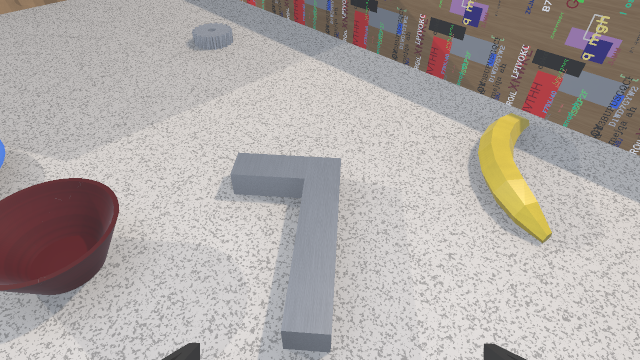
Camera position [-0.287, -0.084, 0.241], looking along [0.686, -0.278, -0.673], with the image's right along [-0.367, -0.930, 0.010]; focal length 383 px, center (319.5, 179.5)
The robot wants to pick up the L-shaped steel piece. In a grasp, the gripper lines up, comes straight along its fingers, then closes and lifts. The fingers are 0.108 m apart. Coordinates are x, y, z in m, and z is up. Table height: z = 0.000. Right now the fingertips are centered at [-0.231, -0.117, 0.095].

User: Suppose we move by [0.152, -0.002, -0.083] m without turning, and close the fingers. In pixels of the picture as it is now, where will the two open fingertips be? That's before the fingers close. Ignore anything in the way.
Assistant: [194, 217] and [329, 218]

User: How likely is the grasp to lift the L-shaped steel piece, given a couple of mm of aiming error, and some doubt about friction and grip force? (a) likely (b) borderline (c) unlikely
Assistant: c
